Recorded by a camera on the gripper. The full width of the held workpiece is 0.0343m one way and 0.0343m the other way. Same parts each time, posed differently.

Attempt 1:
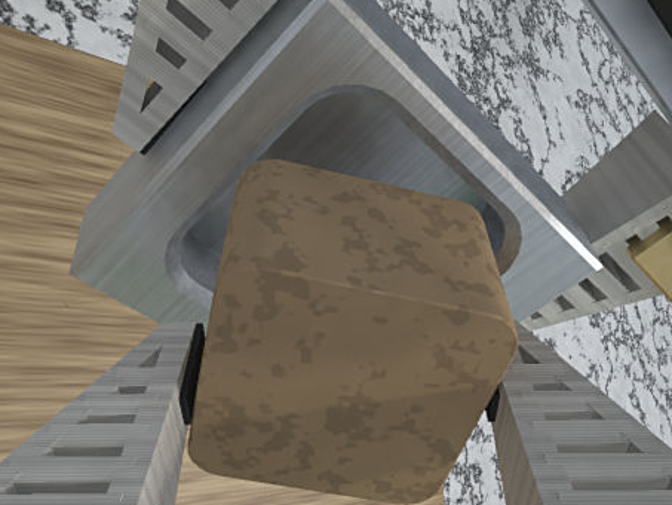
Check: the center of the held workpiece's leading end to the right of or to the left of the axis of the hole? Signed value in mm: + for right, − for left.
-1
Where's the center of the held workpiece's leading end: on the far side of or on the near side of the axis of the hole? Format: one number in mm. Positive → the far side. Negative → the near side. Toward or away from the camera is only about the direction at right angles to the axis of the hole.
1
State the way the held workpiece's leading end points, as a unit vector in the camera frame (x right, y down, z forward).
[0.01, -0.66, 0.75]
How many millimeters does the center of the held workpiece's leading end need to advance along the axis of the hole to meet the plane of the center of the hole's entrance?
5 mm

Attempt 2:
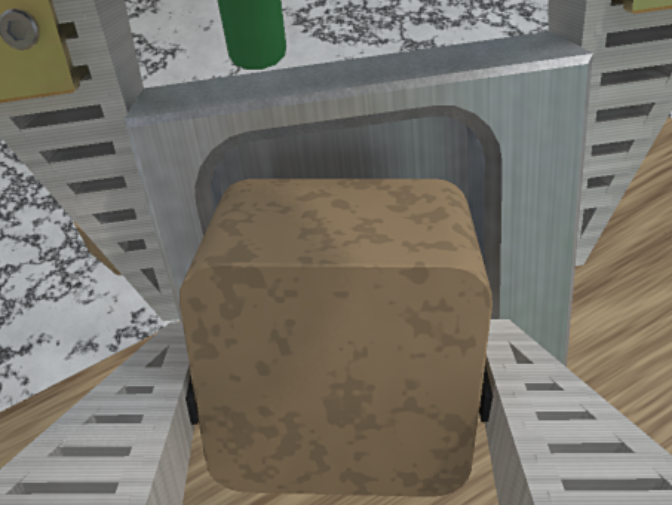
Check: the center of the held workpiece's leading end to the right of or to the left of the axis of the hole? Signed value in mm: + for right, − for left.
-3
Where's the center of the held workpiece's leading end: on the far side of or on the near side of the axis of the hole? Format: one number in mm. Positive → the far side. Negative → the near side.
2
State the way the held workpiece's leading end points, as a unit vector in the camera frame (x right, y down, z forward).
[0.05, -0.57, 0.82]
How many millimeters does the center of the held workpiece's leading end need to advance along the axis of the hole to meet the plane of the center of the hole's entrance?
4 mm

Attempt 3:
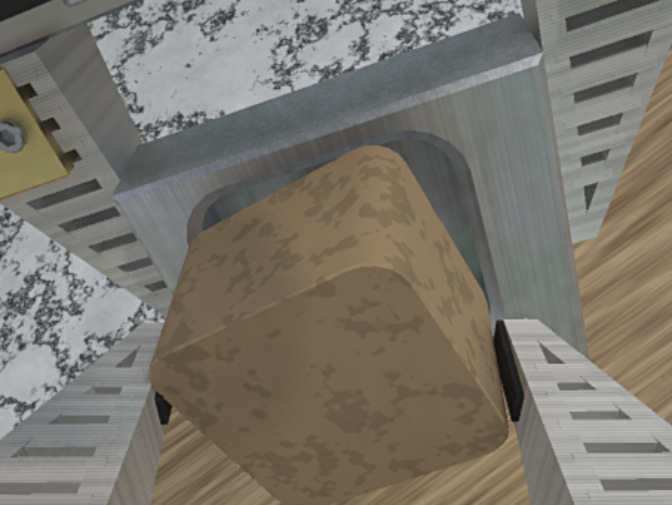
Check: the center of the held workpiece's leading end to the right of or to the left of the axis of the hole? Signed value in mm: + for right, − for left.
-2
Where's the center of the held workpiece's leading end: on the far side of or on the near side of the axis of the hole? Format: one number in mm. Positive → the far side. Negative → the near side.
-5
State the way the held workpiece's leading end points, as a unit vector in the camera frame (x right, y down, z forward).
[0.05, -0.69, 0.72]
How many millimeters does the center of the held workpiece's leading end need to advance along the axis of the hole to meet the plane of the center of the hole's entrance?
7 mm

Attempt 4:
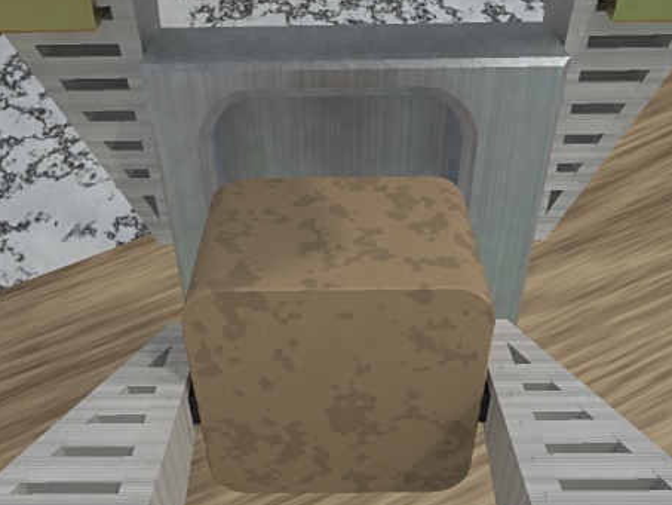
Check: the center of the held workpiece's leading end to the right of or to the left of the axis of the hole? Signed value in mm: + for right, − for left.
0
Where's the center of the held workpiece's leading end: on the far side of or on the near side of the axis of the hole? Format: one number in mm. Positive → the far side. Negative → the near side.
0
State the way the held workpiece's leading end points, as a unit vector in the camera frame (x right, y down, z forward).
[0.01, -0.66, 0.75]
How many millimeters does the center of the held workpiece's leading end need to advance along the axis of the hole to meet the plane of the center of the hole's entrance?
19 mm
